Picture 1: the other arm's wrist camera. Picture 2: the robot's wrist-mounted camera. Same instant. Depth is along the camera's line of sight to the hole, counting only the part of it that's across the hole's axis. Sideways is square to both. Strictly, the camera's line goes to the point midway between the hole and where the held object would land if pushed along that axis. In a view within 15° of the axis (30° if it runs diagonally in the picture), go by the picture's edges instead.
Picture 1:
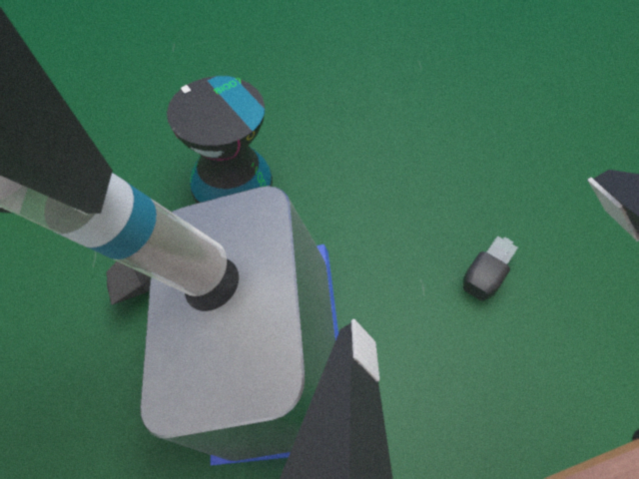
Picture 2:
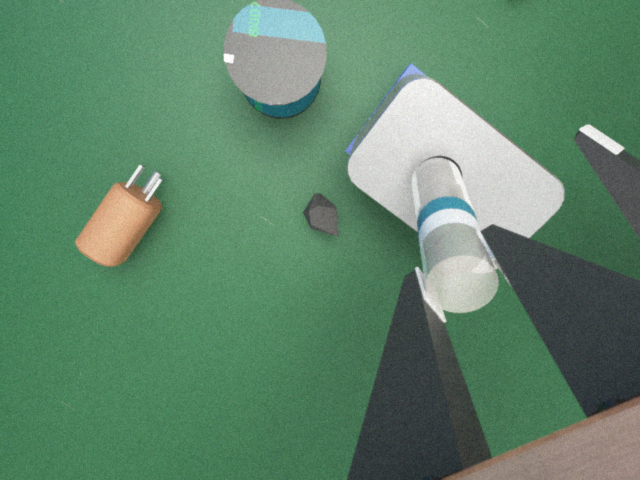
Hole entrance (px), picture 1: [211, 283]
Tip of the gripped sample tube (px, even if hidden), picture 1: [202, 268]
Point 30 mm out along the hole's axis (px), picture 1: [172, 246]
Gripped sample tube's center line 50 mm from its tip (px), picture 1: [106, 214]
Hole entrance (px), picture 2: [438, 179]
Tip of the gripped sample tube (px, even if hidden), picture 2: [435, 179]
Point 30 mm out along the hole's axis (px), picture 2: [445, 196]
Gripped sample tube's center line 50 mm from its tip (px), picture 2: [448, 233]
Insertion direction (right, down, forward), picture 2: [0.13, -0.36, 0.92]
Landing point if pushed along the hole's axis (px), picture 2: [434, 175]
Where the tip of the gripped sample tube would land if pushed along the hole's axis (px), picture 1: [212, 277]
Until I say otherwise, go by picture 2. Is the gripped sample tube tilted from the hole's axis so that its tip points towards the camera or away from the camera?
Towards
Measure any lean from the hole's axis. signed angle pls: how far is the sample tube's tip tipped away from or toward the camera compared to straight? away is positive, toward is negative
-9°
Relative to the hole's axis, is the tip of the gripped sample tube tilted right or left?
Right
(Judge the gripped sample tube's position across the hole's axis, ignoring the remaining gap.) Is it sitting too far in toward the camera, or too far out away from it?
Too far in toward the camera
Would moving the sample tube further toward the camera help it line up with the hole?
No
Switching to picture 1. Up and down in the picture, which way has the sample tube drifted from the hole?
Up
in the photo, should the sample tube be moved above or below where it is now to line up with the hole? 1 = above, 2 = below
2
